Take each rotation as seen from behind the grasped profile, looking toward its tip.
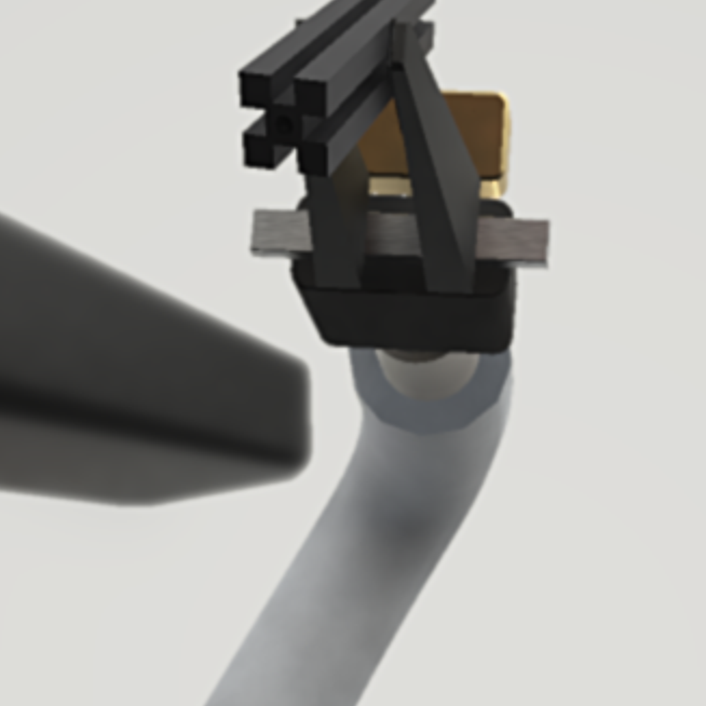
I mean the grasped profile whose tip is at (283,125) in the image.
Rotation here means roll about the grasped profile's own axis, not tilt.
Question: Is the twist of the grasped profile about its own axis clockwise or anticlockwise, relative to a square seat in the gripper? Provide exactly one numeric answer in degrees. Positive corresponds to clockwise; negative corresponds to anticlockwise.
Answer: -4
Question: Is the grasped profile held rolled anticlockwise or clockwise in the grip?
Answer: Anticlockwise
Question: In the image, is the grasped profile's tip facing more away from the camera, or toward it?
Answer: Toward
